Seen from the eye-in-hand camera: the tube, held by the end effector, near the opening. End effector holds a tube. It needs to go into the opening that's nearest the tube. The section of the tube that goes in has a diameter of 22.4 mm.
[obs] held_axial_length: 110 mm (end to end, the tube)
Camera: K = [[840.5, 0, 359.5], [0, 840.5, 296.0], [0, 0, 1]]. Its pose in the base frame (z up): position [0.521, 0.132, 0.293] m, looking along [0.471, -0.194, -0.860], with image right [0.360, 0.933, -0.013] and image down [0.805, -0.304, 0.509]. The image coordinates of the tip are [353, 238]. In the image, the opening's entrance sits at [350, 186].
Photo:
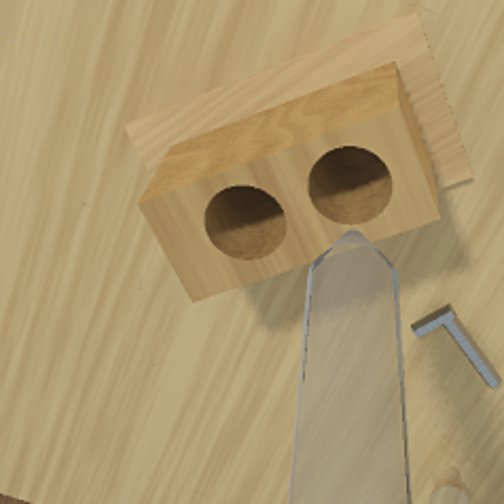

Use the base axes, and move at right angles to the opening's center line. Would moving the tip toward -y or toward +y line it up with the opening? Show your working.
Move to the right ≈ -1.6 mm, along [0.41, 0.91, 0.00]
Move further from the camera ≈ 1.5 mm, along [0.91, -0.41, 0.00]
y: -1.6 × 0.91 + 1.5 × -0.41 = -2.1 mm
Answer: -y
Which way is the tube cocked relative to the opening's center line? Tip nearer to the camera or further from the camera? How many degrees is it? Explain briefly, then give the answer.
If it were straight, the tube would be seen about 27° from end-on
It's seen about 32° from end-on
Its back end leans 32 - 27 = 5° further from the camera, so its tip points nearer to the camera
Answer: Nearer, 5 degrees
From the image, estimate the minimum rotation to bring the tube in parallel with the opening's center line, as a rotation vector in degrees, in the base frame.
[-1, -5, 0]
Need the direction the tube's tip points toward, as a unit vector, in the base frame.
[-0.09, 0.02, -1.00]
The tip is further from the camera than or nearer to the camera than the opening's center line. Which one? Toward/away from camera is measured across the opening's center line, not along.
Nearer
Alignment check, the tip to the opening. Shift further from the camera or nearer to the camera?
Further
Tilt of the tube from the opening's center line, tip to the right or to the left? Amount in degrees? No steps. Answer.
Left, 1 degree
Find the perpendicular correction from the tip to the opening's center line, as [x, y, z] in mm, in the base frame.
[0.7, -2.1, 0.0]
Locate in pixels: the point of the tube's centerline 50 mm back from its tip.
[351, 361]
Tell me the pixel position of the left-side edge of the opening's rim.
[307, 184]
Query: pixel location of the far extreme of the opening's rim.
[348, 224]
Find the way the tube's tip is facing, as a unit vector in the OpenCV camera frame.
[0.00, -0.59, 0.81]
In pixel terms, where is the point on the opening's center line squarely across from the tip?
[346, 243]
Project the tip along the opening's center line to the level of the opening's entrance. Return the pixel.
[355, 182]
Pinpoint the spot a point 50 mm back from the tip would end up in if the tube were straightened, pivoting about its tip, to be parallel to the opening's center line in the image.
[348, 343]
